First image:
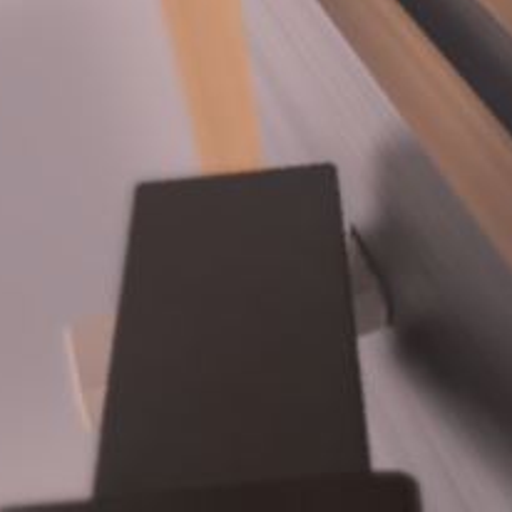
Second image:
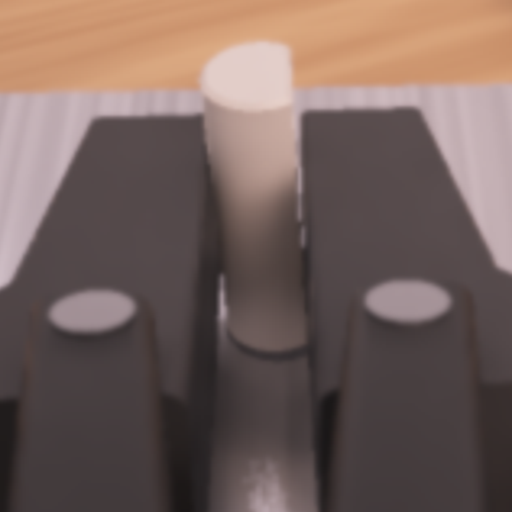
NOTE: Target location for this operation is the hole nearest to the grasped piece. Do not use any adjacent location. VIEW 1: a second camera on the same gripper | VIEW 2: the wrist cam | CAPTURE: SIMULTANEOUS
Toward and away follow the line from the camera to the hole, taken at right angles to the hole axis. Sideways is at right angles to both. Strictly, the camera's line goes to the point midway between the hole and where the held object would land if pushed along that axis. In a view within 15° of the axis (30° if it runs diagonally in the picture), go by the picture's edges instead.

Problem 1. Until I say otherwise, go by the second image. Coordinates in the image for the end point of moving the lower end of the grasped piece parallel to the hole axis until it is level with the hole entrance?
(277, 320)
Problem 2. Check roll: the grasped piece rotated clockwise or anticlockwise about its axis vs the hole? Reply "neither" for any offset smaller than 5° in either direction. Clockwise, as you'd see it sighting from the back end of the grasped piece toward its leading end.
neither
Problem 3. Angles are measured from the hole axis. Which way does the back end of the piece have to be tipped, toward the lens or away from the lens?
Toward the lens
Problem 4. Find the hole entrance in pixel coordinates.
(279, 320)
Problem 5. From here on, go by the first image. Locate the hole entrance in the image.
(371, 274)
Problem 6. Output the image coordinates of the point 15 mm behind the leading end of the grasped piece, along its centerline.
(198, 336)
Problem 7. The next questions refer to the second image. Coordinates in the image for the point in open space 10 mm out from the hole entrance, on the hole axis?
(275, 235)
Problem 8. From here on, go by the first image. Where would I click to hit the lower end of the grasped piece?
(367, 277)
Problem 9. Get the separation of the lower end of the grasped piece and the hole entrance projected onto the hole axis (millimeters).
0.4
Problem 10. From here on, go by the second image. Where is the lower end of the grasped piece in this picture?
(276, 317)
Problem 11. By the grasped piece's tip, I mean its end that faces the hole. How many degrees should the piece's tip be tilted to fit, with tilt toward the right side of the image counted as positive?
-2°
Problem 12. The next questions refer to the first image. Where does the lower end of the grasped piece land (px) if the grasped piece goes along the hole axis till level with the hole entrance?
(371, 275)
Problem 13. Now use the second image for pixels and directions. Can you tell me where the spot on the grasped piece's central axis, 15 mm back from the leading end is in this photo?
(266, 179)
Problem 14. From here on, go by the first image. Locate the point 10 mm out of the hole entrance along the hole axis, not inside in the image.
(261, 315)
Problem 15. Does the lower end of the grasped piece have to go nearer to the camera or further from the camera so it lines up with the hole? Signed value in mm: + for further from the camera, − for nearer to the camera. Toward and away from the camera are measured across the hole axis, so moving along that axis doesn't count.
-0.1
